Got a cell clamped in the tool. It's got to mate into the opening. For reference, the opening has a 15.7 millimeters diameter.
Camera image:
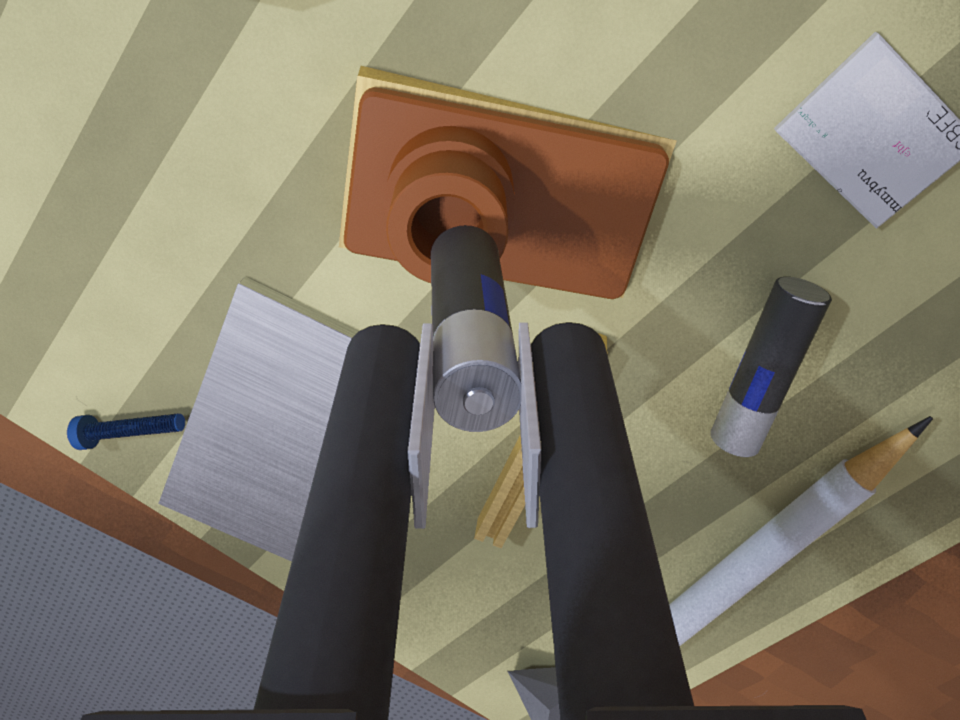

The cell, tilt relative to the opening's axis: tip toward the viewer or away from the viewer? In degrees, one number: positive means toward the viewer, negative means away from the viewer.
1

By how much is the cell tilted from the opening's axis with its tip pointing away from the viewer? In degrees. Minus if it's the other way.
-1

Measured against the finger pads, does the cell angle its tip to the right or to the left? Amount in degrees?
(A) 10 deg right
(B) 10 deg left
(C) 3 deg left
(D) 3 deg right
C

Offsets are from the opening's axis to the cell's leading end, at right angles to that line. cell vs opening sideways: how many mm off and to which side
4 mm, right

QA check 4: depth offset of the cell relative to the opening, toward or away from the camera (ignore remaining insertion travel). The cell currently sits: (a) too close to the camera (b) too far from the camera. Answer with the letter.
b

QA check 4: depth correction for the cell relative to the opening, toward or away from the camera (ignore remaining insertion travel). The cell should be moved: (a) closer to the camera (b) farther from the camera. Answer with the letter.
a

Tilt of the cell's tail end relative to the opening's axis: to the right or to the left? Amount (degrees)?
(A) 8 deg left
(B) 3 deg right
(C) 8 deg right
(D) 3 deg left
B

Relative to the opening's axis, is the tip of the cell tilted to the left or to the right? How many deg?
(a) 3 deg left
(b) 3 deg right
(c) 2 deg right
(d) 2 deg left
a
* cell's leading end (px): (464, 255)
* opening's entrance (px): (447, 232)
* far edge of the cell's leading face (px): (462, 285)
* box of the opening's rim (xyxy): [410, 197, 483, 265]
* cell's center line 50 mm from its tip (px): (478, 398)
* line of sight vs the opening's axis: 24 deg
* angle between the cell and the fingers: 3 deg

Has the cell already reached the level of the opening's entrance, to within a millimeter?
no
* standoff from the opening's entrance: 5 mm
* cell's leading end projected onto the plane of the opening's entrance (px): (465, 245)
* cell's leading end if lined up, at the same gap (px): (446, 242)
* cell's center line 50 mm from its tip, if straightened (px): (459, 394)
